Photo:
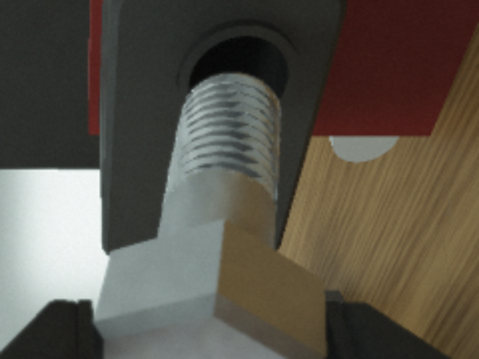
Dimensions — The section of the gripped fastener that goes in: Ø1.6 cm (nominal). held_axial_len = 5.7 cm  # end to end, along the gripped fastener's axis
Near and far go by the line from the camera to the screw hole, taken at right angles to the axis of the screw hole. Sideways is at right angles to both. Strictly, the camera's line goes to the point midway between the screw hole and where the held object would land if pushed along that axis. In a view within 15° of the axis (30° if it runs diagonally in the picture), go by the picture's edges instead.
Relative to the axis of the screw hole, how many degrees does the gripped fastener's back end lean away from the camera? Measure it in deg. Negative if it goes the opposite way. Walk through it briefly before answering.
If it were straight, the gripped fastener would be seen about 35° from end-on
It's seen about 32° from end-on
Its back end leans 35 - 32 = 3° closer to the camera, so its tip points farther from the camera
=> -3

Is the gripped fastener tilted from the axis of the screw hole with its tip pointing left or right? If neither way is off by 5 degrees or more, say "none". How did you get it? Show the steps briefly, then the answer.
Tip at (230, 114)
50 mm back along its center line: (202, 344)
If it were straight, that would be at (281, 353)
The difference has a component of 74.1 px left
At about 8.61 px/mm, that's 74.1 / 8.61 = 8.6 mm
Its back end leans asin(8.6 / 50) = 10° that way, so its tip points right
=> right

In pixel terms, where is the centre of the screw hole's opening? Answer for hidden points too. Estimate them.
(237, 82)

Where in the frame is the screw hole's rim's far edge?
(246, 122)

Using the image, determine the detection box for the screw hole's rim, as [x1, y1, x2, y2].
[188, 36, 288, 124]

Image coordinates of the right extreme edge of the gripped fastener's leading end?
(276, 105)

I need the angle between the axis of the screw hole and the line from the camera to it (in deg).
33 degrees

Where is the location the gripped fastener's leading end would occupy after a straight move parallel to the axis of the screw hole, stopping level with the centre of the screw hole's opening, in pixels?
(223, 83)
